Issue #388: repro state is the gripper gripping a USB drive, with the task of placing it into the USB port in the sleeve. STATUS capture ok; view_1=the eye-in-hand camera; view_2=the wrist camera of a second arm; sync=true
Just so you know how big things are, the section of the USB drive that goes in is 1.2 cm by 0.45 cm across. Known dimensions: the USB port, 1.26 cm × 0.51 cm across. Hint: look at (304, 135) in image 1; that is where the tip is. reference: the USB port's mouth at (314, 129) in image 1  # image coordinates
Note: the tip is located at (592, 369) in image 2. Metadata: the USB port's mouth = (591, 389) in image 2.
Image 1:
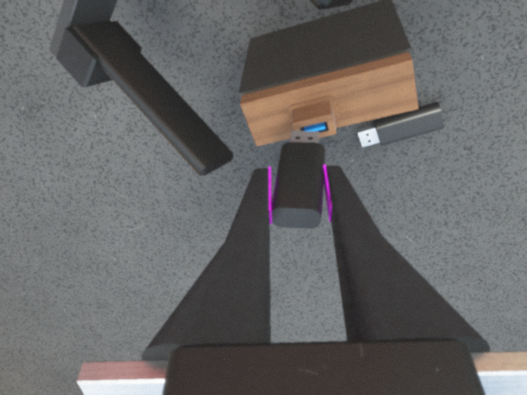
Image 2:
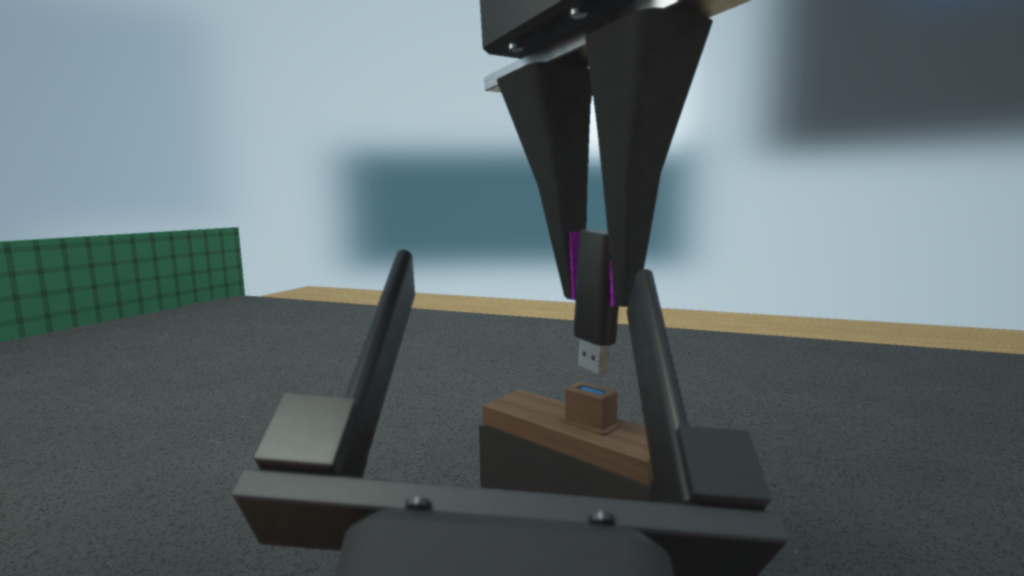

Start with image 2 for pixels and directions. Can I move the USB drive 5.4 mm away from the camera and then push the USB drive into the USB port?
No. Swing the USB drive's rear end 3° left and 2° away from the camera, pivoting on its tip. Turn it 15° counterclockwise, as seen from its rear end. Then make that move, and guide it straight in.
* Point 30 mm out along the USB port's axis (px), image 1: (315, 168)
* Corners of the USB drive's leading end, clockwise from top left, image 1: (291, 130), (319, 131), (318, 139), (291, 139)
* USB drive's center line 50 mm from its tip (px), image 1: (296, 213)
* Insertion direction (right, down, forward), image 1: [0.06, -0.65, 0.75]
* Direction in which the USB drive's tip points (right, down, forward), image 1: [0.12, -0.66, 0.74]
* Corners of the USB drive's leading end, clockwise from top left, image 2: (577, 365), (586, 363), (607, 373), (598, 375)
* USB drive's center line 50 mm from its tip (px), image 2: (601, 238)
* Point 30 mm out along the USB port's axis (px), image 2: (591, 315)
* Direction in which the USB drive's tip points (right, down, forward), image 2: [-0.03, 0.98, 0.21]
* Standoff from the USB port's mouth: 10.1 mm
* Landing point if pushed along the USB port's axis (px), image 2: (591, 394)
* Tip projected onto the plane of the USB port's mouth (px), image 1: (304, 122)
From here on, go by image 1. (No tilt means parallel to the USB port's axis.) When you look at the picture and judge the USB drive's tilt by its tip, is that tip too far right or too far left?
The tip is too far right.
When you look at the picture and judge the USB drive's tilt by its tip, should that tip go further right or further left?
The tip should go further left.
